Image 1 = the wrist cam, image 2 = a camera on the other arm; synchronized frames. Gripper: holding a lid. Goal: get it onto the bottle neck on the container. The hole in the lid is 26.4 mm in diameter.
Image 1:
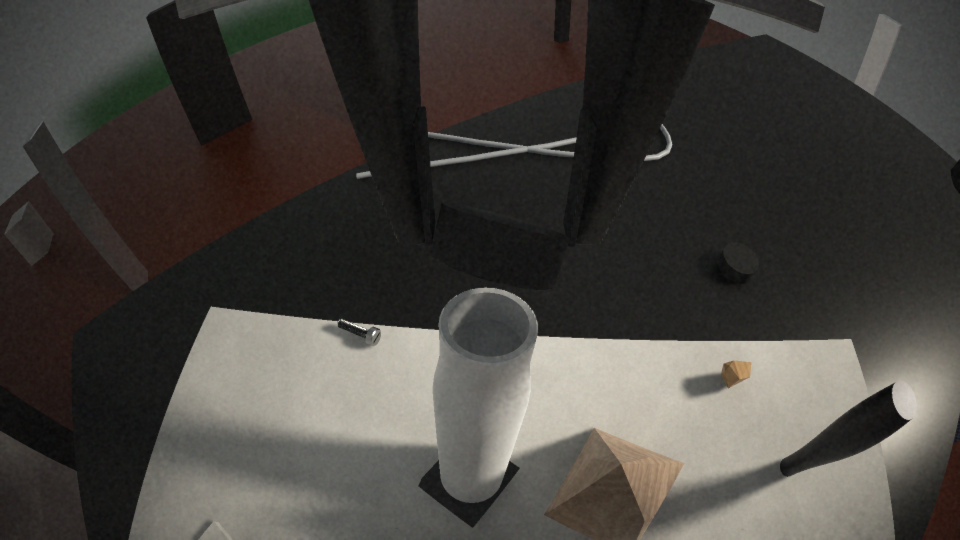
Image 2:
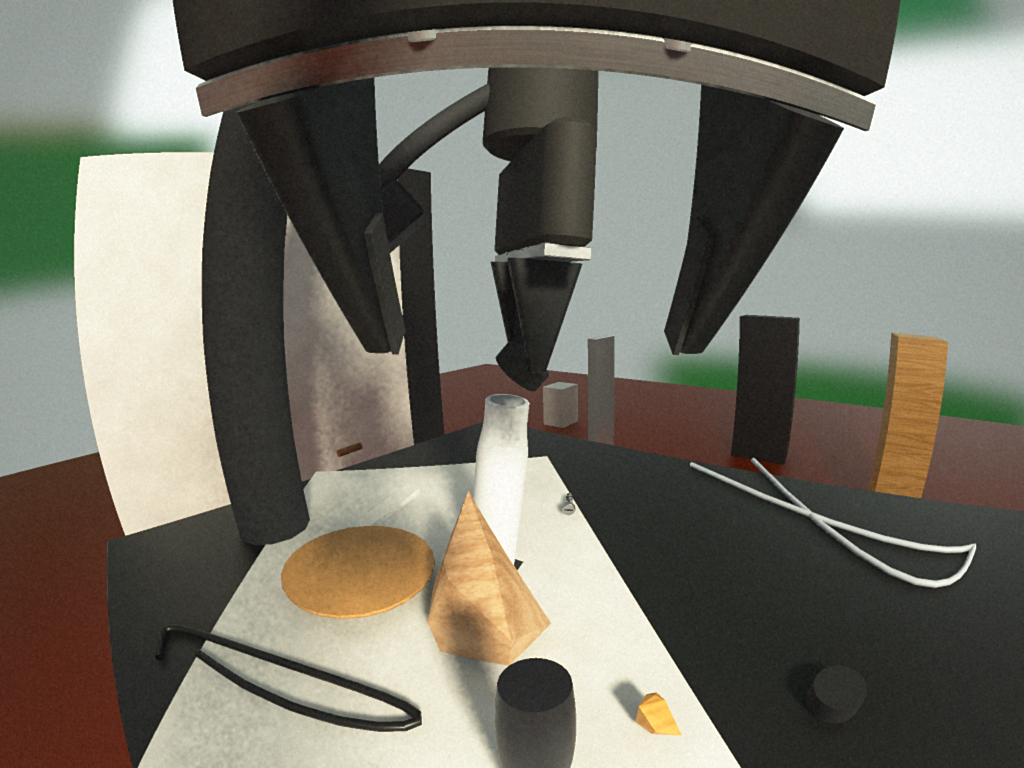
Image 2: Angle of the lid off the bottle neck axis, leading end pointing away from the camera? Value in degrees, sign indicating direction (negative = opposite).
5

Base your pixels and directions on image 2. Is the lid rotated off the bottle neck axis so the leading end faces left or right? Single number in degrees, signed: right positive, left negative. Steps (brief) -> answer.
Leading end at (515, 373)
10 mm back along its center line: (527, 360)
If it were straight, that would be at (517, 356)
The difference has a component of 9.7 px right
At about 1.76 px/mm, that's 9.7 / 1.76 = 5.5 mm
Its tail end leans asin(5.5 / 10) = 33° that way, so its leading end points left
So: -33

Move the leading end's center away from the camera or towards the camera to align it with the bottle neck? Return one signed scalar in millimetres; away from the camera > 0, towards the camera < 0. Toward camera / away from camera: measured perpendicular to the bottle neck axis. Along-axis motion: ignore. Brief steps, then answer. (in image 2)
Image 2: leading end at (515, 373), bottle neck at (507, 400)
Image 1: leading end at (493, 267), bottle neck at (488, 322)
Let g be the gap along the axis, d the offset away from image 2's camera, and s the offset to the right in image 2
s ≈ 3.1 mm
In image 2 it looks 15.8 mm out along the axis: 0.95 g + 0.3 d = 15.8
In image 1 it looks -0.4 mm across the axis (right is positive): -0.99 d + 0.16 s = -0.4
Solving: g = 16.3 mm, d = 0.9 mm
So: -0.9

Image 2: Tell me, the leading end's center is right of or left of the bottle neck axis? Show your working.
Leading end at (515, 373), bottle neck at (507, 400)
Gap along the axis ≈ 16.3 mm
Pushed straight on, it lands at (513, 400)
Its miss has a component of 5.4 px right
Scale that way ≈ 1.71 px/mm
Offset = 5.4 / 1.71 = 3.2 mm
So: Right
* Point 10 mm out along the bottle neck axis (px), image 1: (491, 296)
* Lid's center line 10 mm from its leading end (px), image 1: (504, 226)
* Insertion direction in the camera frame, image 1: [-0.05, 0.72, 0.69]
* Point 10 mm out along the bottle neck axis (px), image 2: (509, 383)
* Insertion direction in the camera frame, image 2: [-0.10, 0.96, 0.25]
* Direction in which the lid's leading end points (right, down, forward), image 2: [-0.63, 0.72, 0.28]
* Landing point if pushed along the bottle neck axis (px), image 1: (488, 312)
